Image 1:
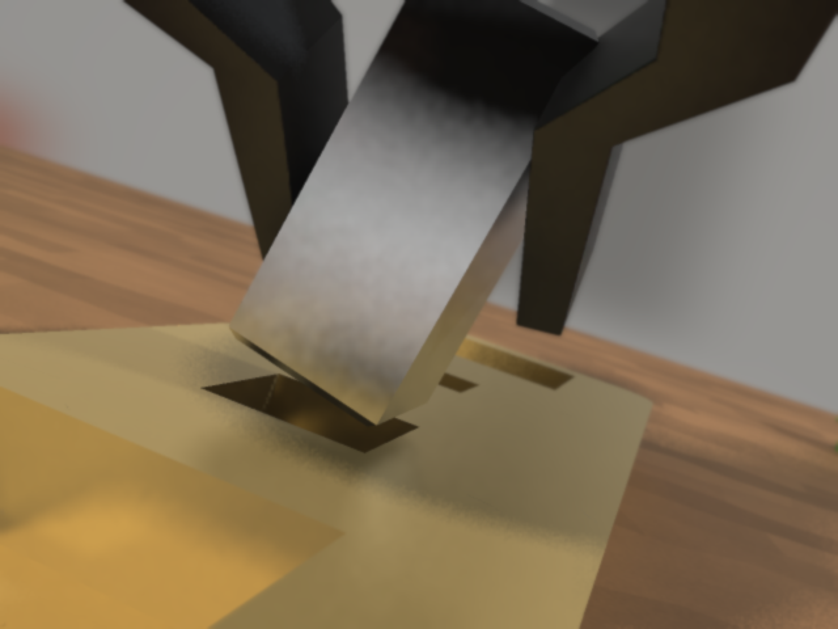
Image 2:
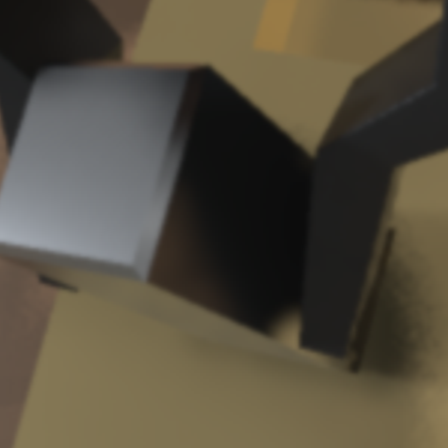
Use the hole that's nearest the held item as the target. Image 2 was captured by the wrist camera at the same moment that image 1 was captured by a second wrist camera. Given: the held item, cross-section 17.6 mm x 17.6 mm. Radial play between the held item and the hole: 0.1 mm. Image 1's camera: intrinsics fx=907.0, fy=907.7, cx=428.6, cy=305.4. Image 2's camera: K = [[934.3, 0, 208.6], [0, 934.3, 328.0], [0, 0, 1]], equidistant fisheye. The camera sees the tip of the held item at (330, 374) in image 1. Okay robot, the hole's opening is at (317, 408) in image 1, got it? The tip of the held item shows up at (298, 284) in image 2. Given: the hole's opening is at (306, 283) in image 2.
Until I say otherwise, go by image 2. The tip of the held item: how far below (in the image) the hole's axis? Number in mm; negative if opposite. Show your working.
Tip at (298, 284), hole at (306, 283)
Gap along the axis ≈ 3.7 mm
Pushed straight in, it lands at (304, 290)
Its miss has a component of 6.9 px toward the bottom of the picture
Scale that way ≈ 8.17 px/mm
Offset = 6.9 / 8.17 = 0.8 mm
So: 0.8
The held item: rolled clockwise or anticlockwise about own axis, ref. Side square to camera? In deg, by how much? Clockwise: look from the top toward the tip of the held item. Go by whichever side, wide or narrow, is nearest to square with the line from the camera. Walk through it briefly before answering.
Across its tip, its midline runs from (280, 350) to (314, 220)
Square to the camera, that would run from (262, 342) to (332, 226)
So it's rolled about 18° anticlockwise
So: anticlockwise, 18°
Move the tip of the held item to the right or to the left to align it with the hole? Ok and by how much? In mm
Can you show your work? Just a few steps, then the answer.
Tip at (298, 284), hole at (306, 283)
Gap along the axis ≈ 3.7 mm
Pushed straight in, it lands at (304, 290)
Its miss has a component of 1.9 px to the left
Scale that way ≈ 8.18 px/mm
Offset = 1.9 / 8.18 = 0.2 mm
So: right, 0.2 mm
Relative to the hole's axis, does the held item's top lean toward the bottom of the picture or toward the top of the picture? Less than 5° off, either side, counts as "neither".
neither
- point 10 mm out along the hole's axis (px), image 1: (345, 317)
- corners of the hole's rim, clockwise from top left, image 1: (199, 387), (279, 373), (420, 427), (364, 453)
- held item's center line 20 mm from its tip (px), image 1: (424, 207)
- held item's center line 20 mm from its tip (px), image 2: (213, 234)
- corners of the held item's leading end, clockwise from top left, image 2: (257, 212), (376, 229), (342, 364), (223, 337)
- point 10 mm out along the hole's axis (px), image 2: (287, 265)
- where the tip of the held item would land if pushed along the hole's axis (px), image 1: (320, 407)
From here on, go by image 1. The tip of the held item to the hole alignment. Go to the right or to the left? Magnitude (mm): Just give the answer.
left, 0.3 mm
